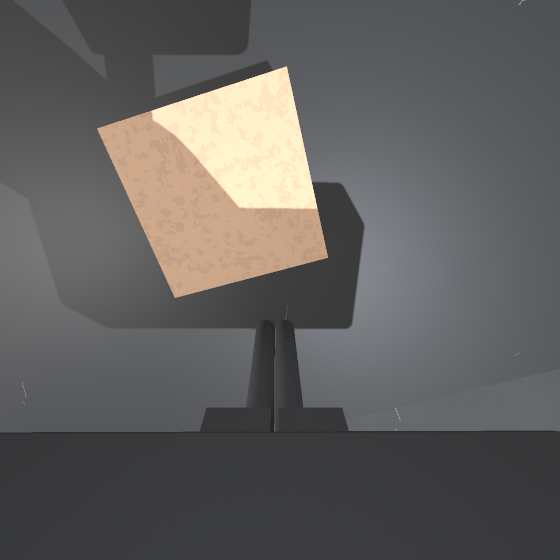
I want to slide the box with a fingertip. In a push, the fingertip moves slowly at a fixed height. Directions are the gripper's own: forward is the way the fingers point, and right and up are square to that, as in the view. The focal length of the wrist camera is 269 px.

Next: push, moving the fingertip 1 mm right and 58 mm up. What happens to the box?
It slides, and turns counterclockwise by about 20° (seen from above).

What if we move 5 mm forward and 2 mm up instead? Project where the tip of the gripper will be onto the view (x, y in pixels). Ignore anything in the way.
[275, 320]

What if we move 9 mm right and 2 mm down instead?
[291, 332]

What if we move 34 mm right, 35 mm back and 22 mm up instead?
[368, 327]
